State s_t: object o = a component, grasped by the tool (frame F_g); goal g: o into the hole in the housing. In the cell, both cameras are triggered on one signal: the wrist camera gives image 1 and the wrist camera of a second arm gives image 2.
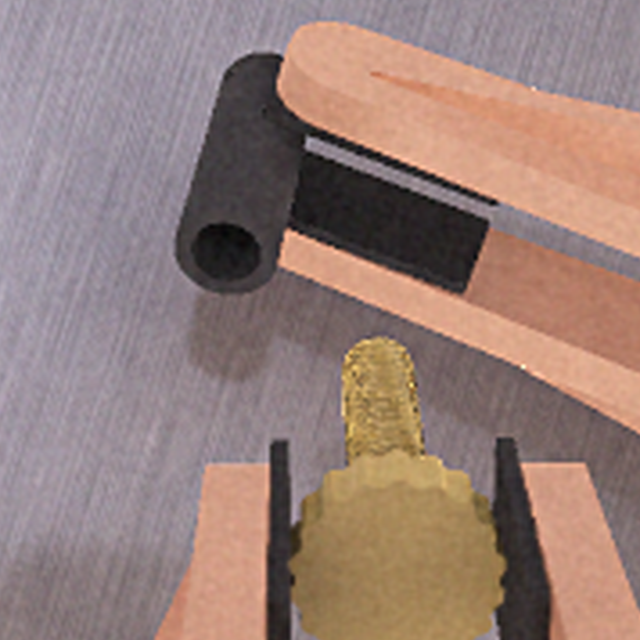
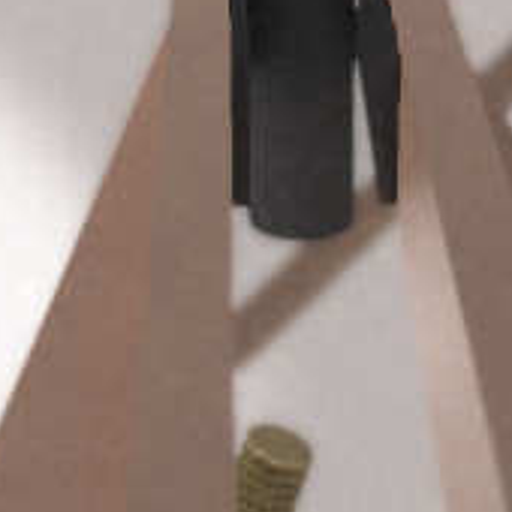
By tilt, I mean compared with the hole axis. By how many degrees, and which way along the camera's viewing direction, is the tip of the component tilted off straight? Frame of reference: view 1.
18.2° away from the camera
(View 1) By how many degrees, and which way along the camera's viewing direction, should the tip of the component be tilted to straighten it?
18.2° toward the camera
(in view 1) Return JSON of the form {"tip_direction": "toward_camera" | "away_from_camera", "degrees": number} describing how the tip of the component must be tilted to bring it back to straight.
{"tip_direction": "toward_camera", "degrees": 18.2}
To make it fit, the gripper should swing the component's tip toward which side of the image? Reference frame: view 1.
Right
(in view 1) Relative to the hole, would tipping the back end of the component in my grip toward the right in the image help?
No
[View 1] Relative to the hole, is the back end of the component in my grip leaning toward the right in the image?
Yes
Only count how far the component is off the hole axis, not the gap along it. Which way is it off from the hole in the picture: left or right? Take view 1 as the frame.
Right
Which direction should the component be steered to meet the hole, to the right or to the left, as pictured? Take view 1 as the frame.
It should be steered to the left.
